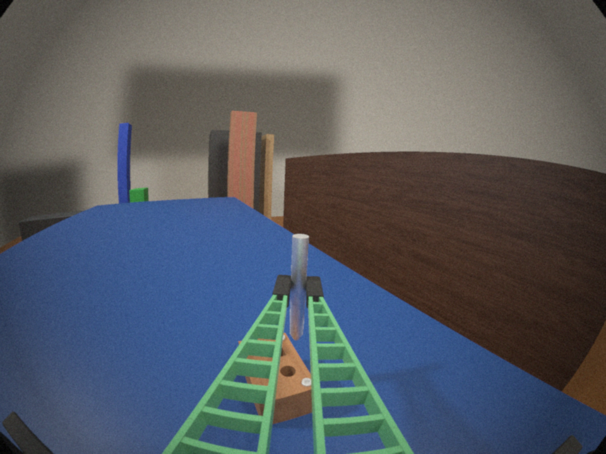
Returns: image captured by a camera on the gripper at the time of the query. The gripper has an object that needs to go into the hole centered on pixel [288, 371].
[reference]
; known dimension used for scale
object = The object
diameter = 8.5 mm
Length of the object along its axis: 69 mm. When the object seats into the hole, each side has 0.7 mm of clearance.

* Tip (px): (296, 338)
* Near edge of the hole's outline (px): (287, 376)
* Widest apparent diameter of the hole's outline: 16 px
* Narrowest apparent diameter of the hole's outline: 11 px
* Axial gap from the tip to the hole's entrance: 17.4 mm
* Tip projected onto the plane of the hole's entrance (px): (295, 356)
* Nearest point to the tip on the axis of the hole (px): (288, 353)

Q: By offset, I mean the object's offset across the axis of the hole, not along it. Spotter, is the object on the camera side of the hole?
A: No

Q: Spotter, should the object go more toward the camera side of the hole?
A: Yes
